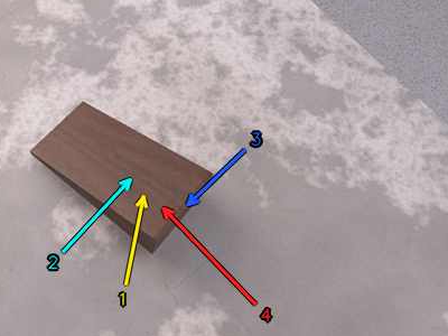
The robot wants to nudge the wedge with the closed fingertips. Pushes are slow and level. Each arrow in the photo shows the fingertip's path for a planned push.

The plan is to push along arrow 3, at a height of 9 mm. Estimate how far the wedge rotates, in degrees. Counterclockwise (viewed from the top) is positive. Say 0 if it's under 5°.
-17
